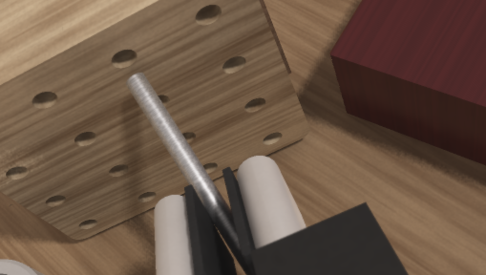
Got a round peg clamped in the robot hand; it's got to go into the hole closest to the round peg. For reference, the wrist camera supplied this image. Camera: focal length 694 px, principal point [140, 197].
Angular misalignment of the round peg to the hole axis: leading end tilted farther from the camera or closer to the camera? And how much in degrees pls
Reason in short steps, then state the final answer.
If it were straight, the round peg would be seen about 52° from end-on
It's seen about 67° from end-on
Its back end leans 67 - 52 = 15° farther from the camera, so its leading end points closer to the camera
Answer: Closer, 15°
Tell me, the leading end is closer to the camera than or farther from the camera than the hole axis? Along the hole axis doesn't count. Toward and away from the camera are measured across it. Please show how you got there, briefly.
Leading end at [134, 79], hole at [124, 58]
Gap along the axis ≈ 2.6 mm
Pushed straight in, it lands at [131, 70]
Its miss has a component of 13.8 px farther from the camera
Scale that way ≈ 2.7 px/mm
Offset = 13.8 / 2.7 = 5.1 mm
Answer: Farther
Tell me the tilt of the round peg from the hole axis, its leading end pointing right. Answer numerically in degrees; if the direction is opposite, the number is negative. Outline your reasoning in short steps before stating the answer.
Leading end at [134, 79]
30 mm back along its center line: [200, 182]
If it were straight, that would be at [171, 183]
The difference has a component of 28.6 px right
At about 4.51 px/mm, that's 28.6 / 4.51 = 6.3 mm
Its back end leans asin(6.3 / 30) = 12° that way, so its leading end points left
Answer: -12
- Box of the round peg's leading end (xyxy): [125, 72, 143, 85]
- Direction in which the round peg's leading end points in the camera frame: [-0.50, -0.83, 0.25]
